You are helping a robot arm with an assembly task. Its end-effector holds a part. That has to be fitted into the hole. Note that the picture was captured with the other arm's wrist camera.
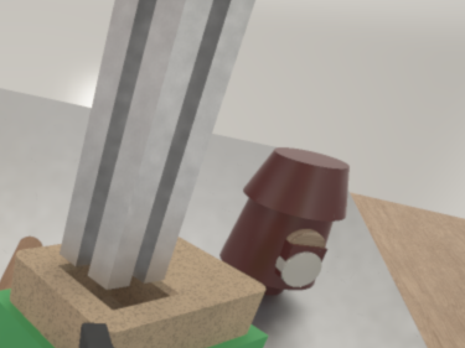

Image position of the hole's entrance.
(117, 279)
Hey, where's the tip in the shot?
(110, 266)
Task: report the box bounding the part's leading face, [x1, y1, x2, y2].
[59, 247, 164, 289]
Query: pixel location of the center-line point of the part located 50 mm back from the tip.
(144, 142)
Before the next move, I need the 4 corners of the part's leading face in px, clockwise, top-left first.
(59, 253), (114, 247), (164, 279), (106, 289)
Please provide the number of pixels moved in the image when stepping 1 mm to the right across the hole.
2.6
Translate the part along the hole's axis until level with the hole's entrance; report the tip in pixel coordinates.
(109, 273)
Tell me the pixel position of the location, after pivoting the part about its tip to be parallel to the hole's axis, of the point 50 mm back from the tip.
(141, 143)
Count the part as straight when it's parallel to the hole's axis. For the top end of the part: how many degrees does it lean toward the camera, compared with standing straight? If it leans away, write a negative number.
-2.7°
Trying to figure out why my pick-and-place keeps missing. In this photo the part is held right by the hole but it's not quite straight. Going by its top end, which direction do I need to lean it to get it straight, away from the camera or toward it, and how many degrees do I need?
Toward the camera, 2.7°
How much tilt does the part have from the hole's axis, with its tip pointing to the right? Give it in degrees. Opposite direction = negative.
-1.1
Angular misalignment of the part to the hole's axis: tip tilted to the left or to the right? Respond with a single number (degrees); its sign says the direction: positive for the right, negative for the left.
-1.1
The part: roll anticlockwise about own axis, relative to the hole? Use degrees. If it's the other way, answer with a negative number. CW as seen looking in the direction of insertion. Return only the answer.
0.0
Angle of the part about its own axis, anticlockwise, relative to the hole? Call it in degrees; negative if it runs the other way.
0.0
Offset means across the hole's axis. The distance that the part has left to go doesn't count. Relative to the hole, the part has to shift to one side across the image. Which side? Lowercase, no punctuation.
right
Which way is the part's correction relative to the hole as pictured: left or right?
Right
